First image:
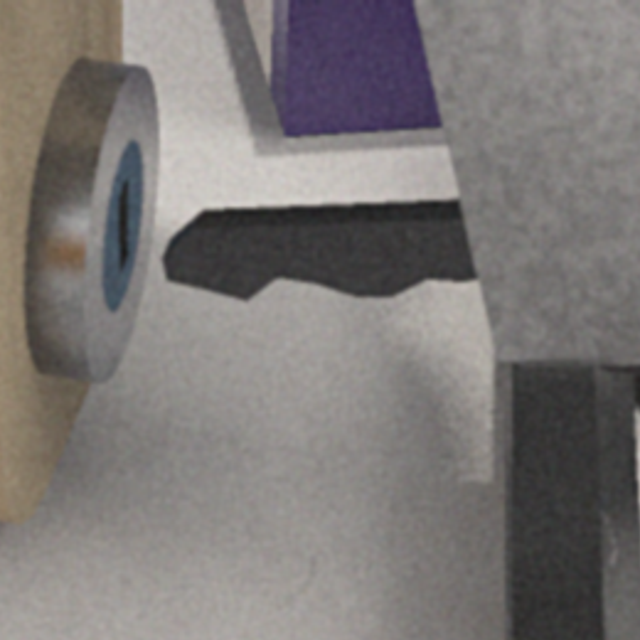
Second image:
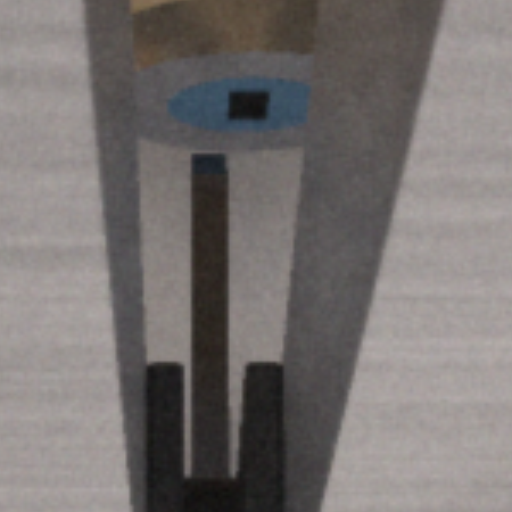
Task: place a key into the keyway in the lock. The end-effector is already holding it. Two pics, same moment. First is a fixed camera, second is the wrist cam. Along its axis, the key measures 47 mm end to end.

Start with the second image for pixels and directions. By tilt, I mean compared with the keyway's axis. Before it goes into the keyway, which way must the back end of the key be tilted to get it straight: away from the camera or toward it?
The back end must be tilted 12° away from the camera.

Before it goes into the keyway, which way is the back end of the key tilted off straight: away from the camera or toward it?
The back end is tilted 12° toward the camera.

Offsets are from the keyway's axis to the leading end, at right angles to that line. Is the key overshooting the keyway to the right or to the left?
left
